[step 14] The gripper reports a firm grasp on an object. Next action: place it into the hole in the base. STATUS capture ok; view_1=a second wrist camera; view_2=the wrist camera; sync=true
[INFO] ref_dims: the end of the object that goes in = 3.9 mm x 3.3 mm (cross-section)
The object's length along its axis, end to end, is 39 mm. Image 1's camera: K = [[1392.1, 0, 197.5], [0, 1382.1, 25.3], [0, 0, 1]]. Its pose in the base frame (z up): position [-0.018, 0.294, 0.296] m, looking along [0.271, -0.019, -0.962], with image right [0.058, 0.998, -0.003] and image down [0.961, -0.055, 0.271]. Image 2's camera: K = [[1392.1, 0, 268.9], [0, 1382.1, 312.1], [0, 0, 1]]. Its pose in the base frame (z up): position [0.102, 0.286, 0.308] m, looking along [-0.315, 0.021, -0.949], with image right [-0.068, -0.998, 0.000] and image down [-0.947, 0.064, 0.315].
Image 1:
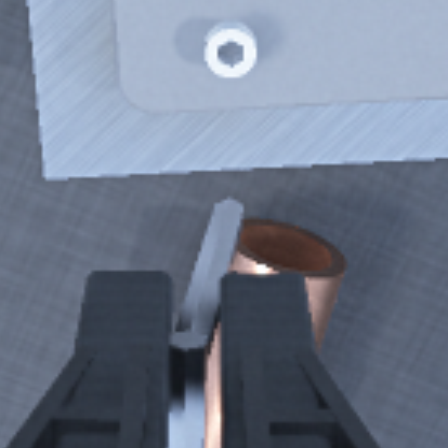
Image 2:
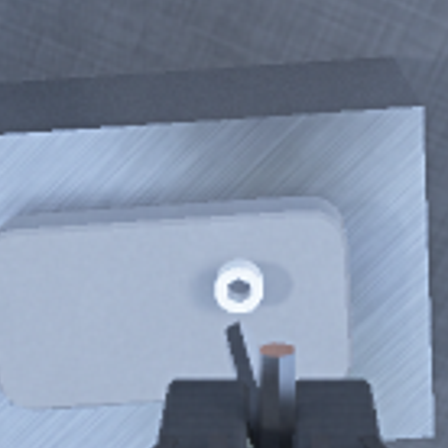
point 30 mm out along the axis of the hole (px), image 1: (235, 125)
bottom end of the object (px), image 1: (229, 212)
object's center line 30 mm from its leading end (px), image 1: (196, 326)
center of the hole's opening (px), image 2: (239, 290)

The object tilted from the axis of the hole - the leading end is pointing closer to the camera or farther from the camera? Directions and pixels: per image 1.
farther

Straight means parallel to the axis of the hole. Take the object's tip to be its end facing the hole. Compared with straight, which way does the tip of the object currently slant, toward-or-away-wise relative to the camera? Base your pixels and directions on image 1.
Away from the camera

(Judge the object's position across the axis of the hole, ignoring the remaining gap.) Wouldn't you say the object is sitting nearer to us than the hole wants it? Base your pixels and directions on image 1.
No
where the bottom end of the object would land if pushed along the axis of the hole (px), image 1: (224, 100)
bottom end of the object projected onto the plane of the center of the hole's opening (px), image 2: (244, 246)
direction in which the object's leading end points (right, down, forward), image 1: [0.13, -0.23, 0.96]
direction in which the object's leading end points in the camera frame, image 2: [-0.12, -0.35, 0.93]
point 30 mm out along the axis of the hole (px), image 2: (234, 359)

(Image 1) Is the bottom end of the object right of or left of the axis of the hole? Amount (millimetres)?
left, 1.3 mm

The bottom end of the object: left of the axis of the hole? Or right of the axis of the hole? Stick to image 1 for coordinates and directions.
left
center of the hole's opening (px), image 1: (230, 53)
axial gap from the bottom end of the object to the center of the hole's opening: 40.3 mm

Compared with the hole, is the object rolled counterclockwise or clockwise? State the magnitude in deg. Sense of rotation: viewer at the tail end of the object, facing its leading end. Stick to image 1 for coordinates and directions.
Can't tell exactly from this view: somewhere between 24° clockwise and 6° counterclockwise. I'd look again from closer, or from another side.
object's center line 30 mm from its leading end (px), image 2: (268, 441)
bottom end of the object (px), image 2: (238, 335)

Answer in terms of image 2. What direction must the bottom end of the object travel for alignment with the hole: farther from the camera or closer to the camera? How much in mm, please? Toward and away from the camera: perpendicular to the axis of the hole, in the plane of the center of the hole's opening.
farther, 7.0 mm

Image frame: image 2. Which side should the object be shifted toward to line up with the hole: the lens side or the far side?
the far side
